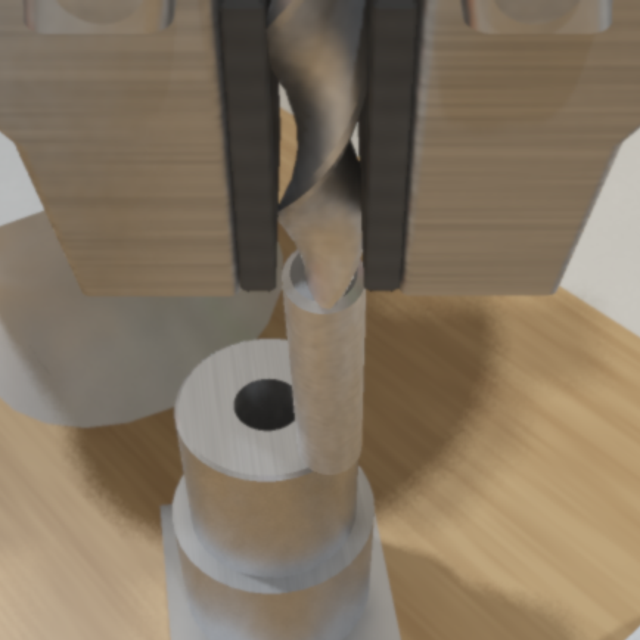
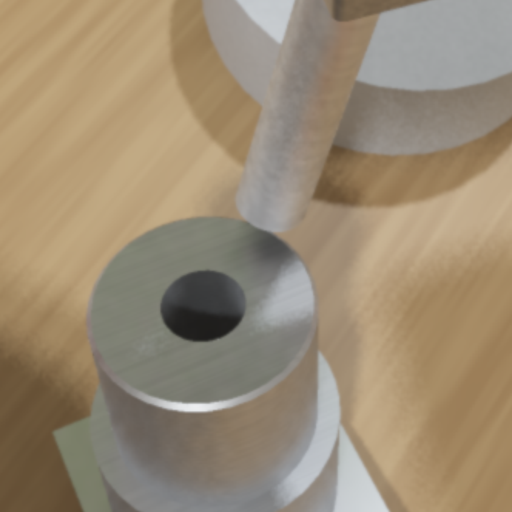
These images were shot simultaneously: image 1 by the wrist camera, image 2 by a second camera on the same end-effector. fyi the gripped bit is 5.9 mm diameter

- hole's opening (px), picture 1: (267, 404)
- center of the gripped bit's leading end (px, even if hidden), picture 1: (329, 448)
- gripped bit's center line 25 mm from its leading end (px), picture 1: (324, 307)
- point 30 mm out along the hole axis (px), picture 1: (253, 151)
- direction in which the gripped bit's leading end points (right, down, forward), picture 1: [0.01, 0.35, 0.94]
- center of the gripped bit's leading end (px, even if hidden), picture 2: (269, 208)
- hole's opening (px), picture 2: (203, 305)
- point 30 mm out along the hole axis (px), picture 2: (170, 33)
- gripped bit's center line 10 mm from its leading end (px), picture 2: (297, 125)
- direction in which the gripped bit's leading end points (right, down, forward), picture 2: [-0.29, 0.65, 0.70]
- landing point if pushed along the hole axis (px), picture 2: (270, 224)
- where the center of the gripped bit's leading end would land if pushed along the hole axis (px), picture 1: (329, 463)
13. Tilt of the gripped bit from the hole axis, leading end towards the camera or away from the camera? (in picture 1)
away
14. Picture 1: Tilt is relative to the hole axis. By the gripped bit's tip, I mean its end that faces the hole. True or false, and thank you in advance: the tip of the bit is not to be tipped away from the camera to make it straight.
True
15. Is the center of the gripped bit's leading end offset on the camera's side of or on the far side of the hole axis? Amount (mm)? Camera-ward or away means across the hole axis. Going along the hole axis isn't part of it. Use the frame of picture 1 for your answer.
7 mm to the camera's side
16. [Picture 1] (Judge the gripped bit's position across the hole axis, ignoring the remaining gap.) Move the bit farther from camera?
Yes
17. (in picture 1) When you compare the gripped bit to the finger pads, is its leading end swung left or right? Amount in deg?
1° right
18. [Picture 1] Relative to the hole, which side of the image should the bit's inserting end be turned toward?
Left
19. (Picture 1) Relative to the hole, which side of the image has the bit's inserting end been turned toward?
Right
